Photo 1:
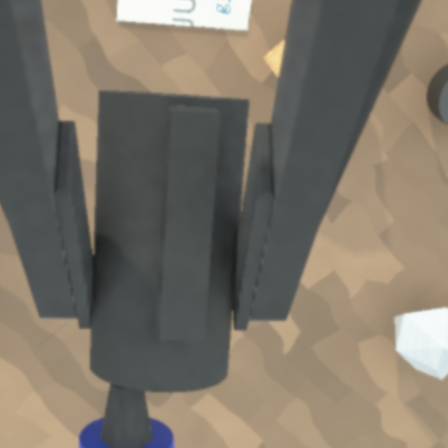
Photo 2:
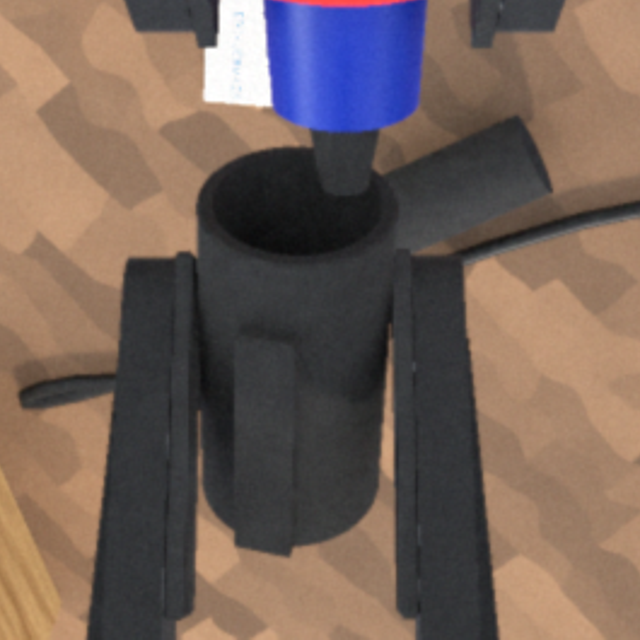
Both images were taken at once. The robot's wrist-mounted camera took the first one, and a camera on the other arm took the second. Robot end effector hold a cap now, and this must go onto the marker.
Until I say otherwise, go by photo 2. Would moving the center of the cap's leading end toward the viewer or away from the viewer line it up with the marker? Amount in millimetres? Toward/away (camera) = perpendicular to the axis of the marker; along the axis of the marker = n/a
0.0 mm
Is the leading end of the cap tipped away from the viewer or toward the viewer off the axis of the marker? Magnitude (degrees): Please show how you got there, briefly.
Leading end at [297, 201]
30 mm back along its center line: [291, 436]
If it were straight, that would be at [301, 463]
The difference has a component of 25.6 px away from the viewer
At about 6.35 px/mm, that's 25.6 / 6.35 = 4.0 mm
Its back end leans asin(4.0 / 30) = 8° that way, so its leading end points toward the viewer
Answer: toward, 8°
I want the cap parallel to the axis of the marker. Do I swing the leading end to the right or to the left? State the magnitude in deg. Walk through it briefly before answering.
Leading end at [297, 201]
30 mm back along its center line: [291, 436]
If it were straight, that would be at [301, 463]
The difference has a component of 10.4 px to the left
At about 9.83 px/mm, that's 10.4 / 9.83 = 1.1 mm
Its back end leans asin(1.1 / 30) = 2° that way, so its leading end points to the right
Answer: left, 2°
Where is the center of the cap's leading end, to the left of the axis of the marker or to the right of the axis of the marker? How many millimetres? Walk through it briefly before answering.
Leading end at [297, 201], marker at [344, 184]
Gap along the axis ≈ 1.8 mm
Pushed straight on, it lands at [297, 184]
Its miss has a component of 47.4 px to the left
Scale that way ≈ 10.91 px/mm
Offset = 47.4 / 10.91 = 4.3 mm
Answer: left, 4.3 mm
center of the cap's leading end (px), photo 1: [158, 370]
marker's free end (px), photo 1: [126, 381]
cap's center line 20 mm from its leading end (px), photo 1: [167, 222]
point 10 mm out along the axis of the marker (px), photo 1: [126, 313]
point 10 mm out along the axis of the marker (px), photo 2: [344, 277]
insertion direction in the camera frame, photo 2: [0.00, -0.92, -0.40]
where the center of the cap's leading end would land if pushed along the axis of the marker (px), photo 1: [158, 382]
